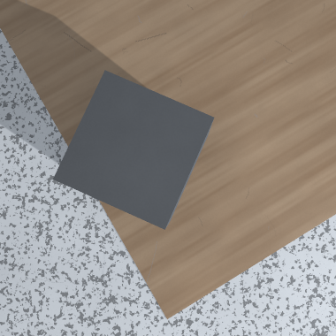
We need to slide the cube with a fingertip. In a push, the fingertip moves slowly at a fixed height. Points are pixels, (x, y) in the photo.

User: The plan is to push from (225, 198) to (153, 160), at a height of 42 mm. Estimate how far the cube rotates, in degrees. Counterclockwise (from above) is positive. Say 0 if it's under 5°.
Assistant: 0
